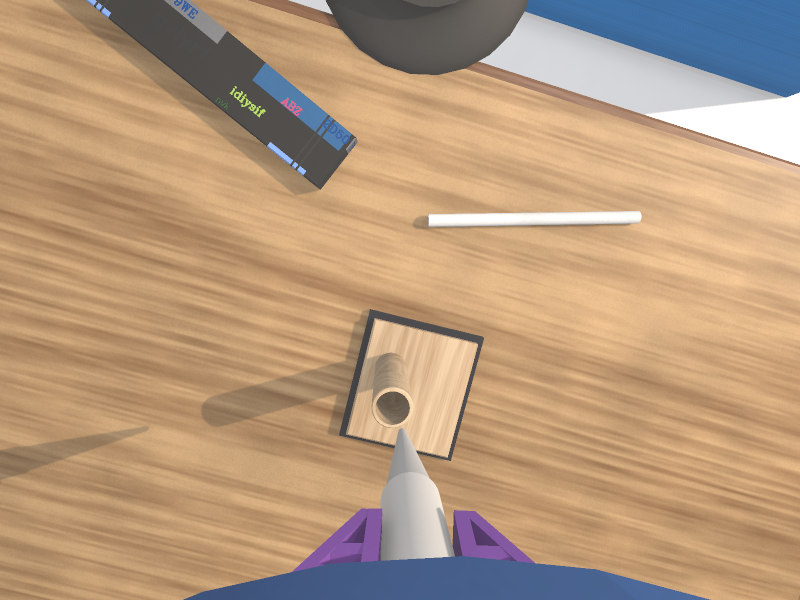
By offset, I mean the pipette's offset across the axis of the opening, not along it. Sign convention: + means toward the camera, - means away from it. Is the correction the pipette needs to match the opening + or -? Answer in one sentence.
The correction is -.

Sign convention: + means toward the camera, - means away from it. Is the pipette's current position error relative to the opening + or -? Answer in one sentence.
The error is +.

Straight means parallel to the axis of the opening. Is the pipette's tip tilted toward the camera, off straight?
No.

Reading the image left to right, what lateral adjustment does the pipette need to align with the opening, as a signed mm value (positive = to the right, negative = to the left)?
-2.7 mm
